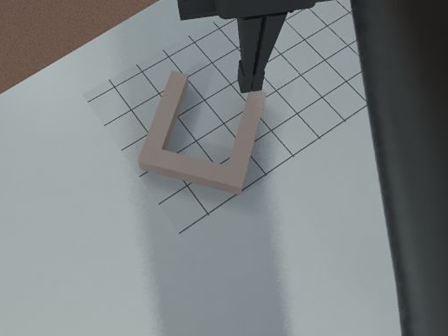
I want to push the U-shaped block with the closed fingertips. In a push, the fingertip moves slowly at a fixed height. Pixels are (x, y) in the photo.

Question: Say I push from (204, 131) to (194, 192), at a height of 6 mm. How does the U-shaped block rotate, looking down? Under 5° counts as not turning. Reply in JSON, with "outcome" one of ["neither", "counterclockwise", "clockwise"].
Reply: {"outcome": "neither"}
